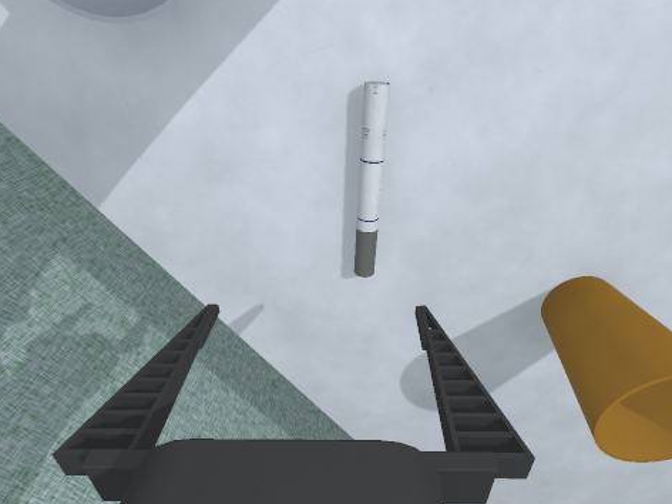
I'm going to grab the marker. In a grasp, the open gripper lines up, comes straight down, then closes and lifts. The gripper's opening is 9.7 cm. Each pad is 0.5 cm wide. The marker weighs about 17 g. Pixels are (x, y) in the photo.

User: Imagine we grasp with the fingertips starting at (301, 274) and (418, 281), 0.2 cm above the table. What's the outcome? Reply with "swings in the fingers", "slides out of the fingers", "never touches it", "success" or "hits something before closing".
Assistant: never touches it
